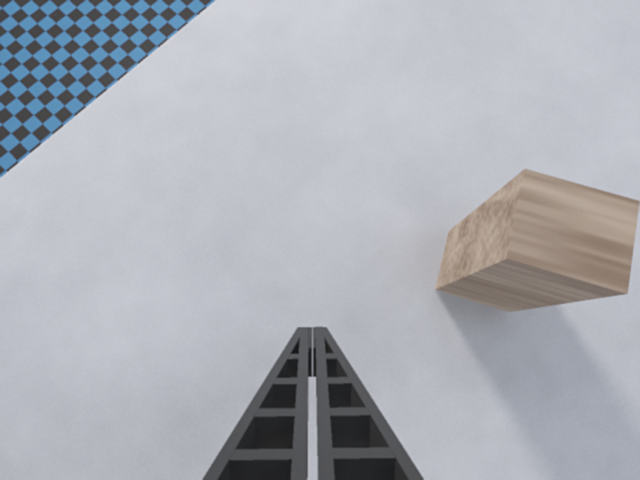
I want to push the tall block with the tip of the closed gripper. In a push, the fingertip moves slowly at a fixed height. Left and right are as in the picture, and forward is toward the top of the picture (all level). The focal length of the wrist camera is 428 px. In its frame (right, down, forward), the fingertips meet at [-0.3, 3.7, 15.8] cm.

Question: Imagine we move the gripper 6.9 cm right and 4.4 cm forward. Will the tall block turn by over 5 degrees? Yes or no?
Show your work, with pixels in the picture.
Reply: The push goes from [312, 340] to [485, 225].
In the picture, it goes mostly right.
The center of mass is at [515, 254]. Projected to the push's height, it's at [492, 264].
The push's line passes above the center of mass.
Pushing right, above the center of mass, turns it clockwise.
Answer: Yes
